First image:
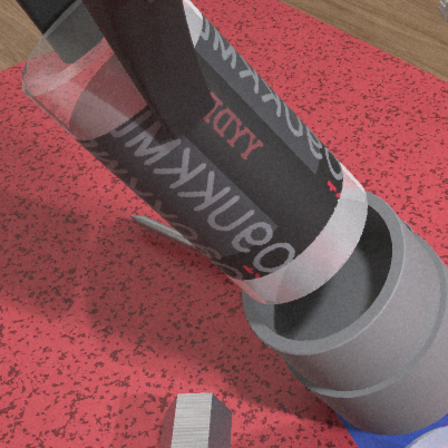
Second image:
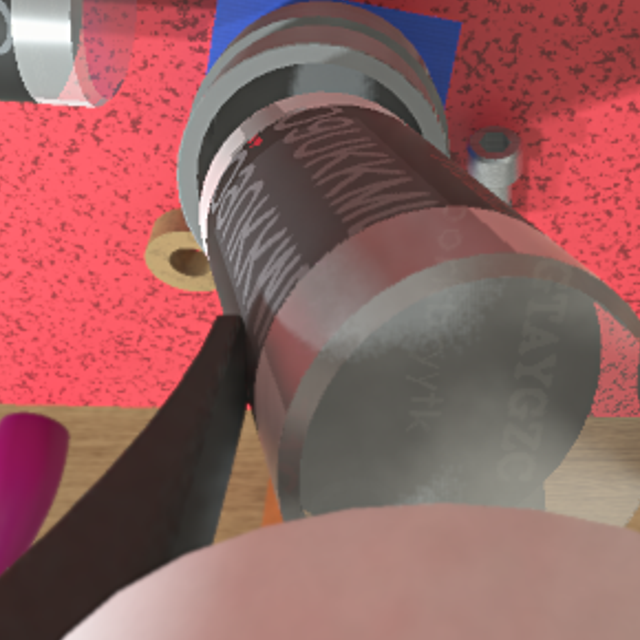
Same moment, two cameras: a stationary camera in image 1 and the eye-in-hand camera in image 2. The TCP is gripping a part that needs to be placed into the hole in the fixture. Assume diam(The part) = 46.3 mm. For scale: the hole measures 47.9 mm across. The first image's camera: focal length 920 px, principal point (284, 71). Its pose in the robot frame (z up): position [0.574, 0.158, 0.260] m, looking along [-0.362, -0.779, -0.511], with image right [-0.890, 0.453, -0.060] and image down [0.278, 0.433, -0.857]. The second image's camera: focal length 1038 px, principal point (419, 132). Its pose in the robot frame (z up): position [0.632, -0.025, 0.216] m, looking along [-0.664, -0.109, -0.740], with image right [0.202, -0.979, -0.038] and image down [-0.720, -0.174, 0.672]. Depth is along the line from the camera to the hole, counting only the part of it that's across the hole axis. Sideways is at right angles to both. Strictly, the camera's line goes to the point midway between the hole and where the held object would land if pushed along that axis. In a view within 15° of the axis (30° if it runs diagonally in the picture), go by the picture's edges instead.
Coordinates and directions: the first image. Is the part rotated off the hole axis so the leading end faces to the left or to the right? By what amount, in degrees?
Right, 1°
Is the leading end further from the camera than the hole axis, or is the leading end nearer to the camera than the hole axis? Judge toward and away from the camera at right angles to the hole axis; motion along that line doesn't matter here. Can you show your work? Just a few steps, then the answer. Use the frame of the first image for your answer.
The first image: leading end at (307, 240), hole at (320, 265)
The second image: leading end at (319, 206), hole at (315, 178)
Let g be the gap along the axis, d the offset away from the first image's camera, and s the offset to the right in the first image
s ≈ 2.5 mm
In the first image it looks 8.0 mm out along the axis: 0.66 g + 0.75 d - 0.01 s = 8.0
In the second image it looks 1.4 mm across the axis (right is positive): 1.0 d = 1.4
Solving: g = 10.6 mm, d = 1.4 mm
=> Further
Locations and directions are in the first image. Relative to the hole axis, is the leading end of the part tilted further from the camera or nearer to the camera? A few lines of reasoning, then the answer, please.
If it were straight, the part would be seen about 43° from end-on
It's seen about 55° from end-on
Its back end leans 55 - 43 = 12° further from the camera, so its leading end points nearer to the camera
=> Nearer
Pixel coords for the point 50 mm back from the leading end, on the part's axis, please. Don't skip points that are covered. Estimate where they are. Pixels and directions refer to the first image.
(198, 133)
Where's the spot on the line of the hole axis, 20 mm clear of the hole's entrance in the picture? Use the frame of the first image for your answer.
(288, 233)
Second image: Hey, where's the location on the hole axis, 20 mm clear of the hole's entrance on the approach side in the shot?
(311, 207)
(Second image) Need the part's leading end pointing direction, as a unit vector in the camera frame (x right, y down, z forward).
[-0.29, -0.23, 0.93]
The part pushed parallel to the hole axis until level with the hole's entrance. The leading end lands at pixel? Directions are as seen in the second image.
(320, 190)
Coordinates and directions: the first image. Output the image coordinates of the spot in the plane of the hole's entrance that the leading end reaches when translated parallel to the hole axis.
(323, 257)
